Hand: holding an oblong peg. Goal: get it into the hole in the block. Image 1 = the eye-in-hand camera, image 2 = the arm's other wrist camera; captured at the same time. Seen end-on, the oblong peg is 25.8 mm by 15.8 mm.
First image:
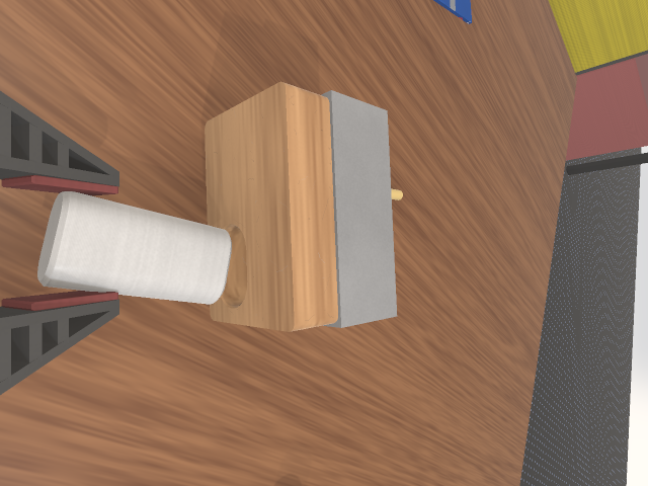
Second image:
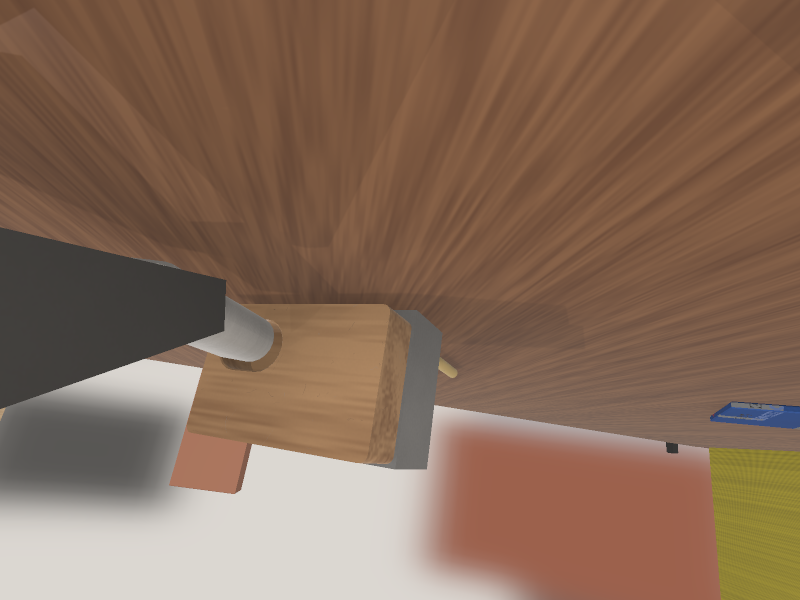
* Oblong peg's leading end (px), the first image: [218, 266]
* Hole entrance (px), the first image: [231, 266]
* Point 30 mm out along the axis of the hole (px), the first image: [142, 269]
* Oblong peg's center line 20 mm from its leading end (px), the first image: [160, 256]
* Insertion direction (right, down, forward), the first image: [0.72, 0.00, 0.70]
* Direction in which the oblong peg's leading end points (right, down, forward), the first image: [0.71, 0.20, 0.67]
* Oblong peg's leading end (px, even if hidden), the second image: [242, 338]
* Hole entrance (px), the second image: [249, 344]
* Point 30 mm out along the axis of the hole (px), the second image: [180, 319]
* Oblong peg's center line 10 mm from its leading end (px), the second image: [226, 330]
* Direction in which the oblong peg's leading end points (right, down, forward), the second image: [0.21, 0.34, 0.92]
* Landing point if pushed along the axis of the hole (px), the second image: [250, 341]
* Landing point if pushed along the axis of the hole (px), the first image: [229, 266]

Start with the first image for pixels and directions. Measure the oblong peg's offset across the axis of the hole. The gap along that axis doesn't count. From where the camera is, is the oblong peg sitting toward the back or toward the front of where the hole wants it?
back

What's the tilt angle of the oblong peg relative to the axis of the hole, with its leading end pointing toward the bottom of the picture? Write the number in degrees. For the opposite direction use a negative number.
+11

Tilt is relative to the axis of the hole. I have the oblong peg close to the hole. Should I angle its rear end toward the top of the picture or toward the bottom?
Bottom

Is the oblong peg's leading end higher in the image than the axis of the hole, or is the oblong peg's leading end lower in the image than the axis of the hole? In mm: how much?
0.0 mm

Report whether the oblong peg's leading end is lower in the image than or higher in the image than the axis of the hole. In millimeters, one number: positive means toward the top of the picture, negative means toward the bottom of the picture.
0.0

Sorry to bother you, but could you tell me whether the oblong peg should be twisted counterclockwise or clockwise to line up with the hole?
Counterclockwise

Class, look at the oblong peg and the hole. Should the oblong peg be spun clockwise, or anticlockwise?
anticlockwise
